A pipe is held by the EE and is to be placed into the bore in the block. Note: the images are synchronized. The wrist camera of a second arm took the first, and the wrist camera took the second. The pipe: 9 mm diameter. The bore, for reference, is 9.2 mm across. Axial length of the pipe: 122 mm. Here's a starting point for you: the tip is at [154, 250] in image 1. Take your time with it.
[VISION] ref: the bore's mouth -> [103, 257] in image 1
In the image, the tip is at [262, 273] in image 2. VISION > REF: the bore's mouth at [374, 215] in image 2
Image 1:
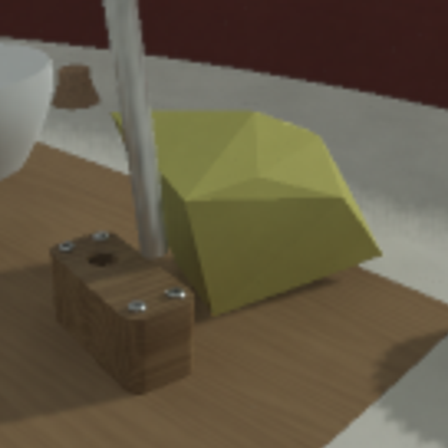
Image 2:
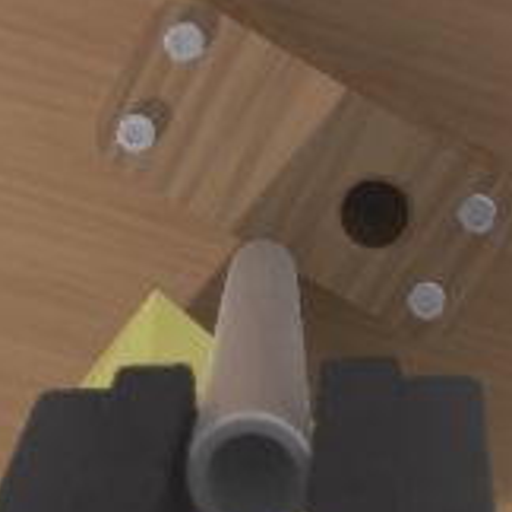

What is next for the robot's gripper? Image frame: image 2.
Swing the pipe's tail end 4 degrees left and 4 degrees toward the bottom of the picture, pivoting on its tip. Shift the pipe 1.48 cm right and 0.74 cm toward the top of the picture. Then push it straight in.
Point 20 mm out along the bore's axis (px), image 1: [100, 201]
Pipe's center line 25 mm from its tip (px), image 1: [145, 180]
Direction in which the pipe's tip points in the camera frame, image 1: [0.14, 0.83, 0.54]
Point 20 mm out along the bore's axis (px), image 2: [370, 240]
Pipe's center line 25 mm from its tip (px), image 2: [261, 297]
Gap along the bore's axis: 0.23 cm
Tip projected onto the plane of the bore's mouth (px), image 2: [264, 270]
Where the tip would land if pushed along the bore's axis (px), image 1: [154, 257]
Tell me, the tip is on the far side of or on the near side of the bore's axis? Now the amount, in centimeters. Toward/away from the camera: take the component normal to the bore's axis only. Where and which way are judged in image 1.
0.09 cm to the near side
